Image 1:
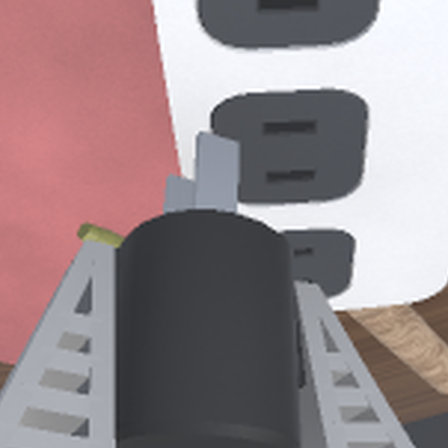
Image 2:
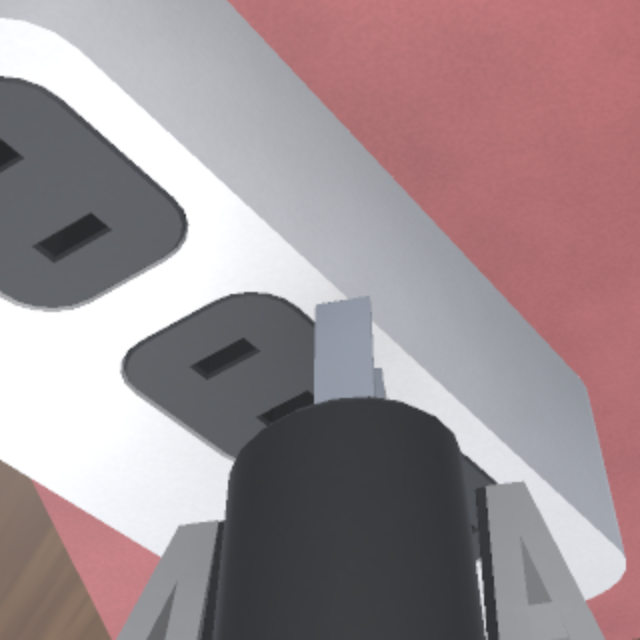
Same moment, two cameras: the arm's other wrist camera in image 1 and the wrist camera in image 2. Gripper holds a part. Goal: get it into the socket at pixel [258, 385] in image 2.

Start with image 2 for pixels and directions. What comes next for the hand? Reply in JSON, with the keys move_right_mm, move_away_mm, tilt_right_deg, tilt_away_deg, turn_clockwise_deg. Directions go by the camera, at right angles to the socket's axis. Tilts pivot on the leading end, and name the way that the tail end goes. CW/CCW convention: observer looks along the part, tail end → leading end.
{"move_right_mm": -10.7, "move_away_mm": 8.8, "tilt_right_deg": -2, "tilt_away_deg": 1, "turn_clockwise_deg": -28}

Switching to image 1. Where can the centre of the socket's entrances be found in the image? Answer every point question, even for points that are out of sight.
(290, 153)

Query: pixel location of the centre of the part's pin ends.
(201, 159)

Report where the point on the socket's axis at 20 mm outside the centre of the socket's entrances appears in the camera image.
(299, 263)

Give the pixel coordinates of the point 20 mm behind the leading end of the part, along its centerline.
(195, 269)

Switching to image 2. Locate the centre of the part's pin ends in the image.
(350, 338)

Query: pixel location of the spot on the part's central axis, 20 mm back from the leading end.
(353, 503)

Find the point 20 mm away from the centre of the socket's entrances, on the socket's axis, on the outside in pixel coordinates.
(239, 556)

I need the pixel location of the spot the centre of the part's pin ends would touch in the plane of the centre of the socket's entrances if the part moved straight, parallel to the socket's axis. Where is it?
(350, 336)

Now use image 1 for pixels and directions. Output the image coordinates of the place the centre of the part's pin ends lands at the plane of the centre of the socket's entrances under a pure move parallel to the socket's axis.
(201, 157)

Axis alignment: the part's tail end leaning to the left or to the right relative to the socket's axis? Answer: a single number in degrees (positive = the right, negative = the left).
-2

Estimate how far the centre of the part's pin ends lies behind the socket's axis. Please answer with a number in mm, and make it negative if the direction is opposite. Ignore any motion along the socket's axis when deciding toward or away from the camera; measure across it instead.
0

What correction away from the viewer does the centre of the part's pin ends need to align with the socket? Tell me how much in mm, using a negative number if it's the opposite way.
0
